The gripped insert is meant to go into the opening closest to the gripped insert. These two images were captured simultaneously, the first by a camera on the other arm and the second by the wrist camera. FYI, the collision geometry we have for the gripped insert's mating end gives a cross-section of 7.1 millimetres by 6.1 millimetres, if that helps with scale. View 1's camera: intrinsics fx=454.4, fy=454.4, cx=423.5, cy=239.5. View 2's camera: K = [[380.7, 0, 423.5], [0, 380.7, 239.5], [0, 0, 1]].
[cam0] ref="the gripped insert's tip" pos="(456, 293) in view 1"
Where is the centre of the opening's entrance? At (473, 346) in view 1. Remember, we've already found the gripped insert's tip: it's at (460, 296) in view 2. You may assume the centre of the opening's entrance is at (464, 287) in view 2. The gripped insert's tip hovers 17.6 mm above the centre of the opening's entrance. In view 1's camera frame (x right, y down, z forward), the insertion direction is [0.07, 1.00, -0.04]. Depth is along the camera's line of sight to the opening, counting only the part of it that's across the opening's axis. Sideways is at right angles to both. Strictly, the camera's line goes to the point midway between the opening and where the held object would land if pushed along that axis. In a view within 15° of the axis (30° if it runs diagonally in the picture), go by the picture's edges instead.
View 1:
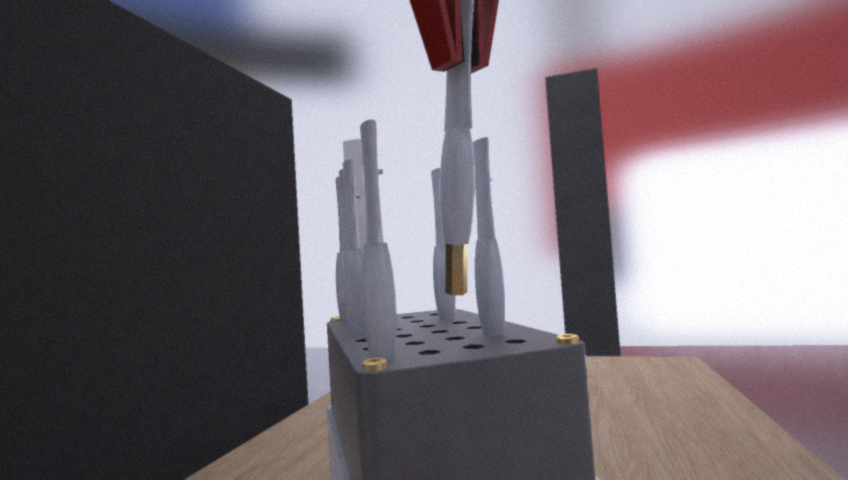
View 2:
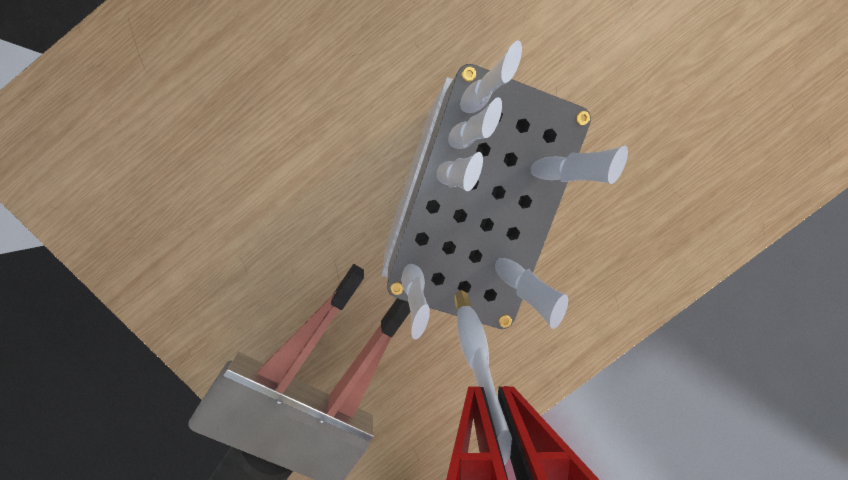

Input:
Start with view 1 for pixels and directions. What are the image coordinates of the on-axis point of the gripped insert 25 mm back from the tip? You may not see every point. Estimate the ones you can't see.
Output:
(457, 214)
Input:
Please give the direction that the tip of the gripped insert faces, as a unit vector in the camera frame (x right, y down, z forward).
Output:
[0.00, 0.99, 0.12]
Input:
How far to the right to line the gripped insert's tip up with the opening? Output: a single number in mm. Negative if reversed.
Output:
+4.3
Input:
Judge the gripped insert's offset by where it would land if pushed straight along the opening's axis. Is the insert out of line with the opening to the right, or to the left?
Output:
left
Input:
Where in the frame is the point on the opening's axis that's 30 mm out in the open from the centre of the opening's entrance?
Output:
(467, 253)
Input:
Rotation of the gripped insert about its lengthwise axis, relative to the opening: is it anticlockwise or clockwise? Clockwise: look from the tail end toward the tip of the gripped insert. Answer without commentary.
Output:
Anticlockwise
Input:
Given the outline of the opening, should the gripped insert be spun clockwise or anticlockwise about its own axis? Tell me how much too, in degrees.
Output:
16.9 degrees clockwise
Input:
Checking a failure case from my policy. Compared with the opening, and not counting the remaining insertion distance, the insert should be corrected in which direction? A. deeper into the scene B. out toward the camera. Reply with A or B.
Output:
A
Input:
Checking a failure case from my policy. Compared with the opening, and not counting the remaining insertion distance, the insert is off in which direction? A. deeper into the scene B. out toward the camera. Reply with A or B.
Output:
B
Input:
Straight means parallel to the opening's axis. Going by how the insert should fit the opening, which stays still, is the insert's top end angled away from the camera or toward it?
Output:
The top end is angled 8.9 degrees toward the camera.
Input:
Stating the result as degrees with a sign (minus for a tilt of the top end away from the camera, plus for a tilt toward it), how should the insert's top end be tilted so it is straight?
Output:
-8.9°
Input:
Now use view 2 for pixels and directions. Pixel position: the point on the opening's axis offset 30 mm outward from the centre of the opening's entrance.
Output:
(476, 306)
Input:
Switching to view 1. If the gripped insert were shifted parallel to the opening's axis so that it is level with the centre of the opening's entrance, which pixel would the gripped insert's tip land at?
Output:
(460, 349)
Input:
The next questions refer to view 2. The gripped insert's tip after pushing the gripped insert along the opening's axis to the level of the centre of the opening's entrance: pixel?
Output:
(455, 286)
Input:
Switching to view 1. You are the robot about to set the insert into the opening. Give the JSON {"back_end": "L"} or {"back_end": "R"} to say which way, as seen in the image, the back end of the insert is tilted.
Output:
{"back_end": "R"}
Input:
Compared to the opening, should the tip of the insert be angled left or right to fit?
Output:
Right.
